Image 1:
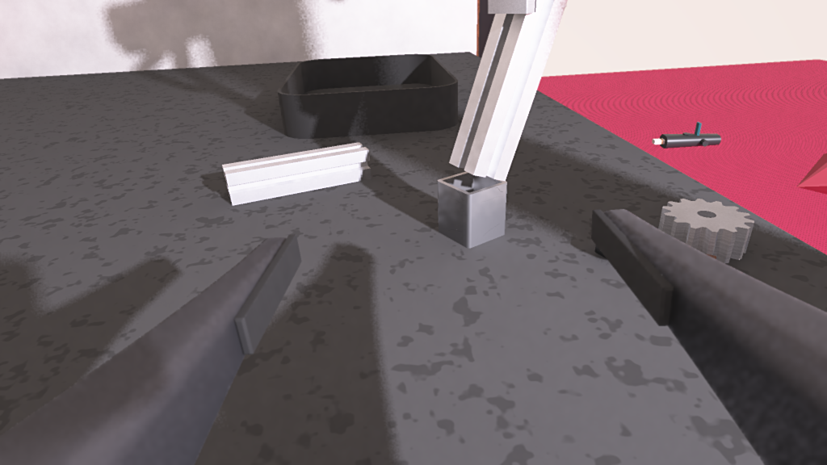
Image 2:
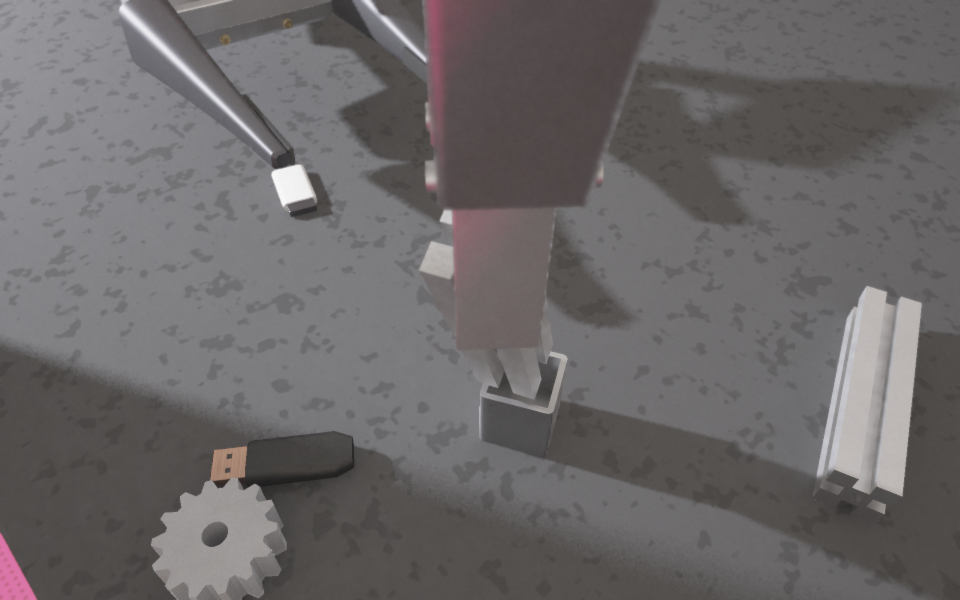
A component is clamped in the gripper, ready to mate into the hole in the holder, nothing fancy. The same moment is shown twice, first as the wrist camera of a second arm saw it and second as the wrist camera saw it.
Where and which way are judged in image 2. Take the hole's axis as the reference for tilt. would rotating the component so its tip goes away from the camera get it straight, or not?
no

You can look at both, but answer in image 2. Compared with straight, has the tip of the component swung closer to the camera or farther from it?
farther

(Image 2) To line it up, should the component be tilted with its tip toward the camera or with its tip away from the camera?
Tilt it 20° with its tip toward the camera.

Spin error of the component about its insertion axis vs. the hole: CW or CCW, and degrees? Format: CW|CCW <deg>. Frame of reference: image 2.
CW 5

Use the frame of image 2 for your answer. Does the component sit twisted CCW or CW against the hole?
It sits twisted 5° CW.

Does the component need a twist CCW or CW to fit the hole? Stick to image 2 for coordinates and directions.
It needs a 5° twist CCW.

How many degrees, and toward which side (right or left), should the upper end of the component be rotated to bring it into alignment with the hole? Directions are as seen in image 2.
6° to the right

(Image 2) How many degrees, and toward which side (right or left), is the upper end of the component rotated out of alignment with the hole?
6° to the left

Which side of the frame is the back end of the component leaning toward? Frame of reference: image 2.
Left

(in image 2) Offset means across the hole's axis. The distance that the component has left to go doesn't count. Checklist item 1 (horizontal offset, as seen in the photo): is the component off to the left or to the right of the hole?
Left

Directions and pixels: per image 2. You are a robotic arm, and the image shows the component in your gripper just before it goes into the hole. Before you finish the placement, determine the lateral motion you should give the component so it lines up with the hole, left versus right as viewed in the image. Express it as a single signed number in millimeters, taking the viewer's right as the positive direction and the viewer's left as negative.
+3 mm

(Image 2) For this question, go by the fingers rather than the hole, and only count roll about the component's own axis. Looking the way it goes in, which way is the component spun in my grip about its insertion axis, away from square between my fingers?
Clockwise
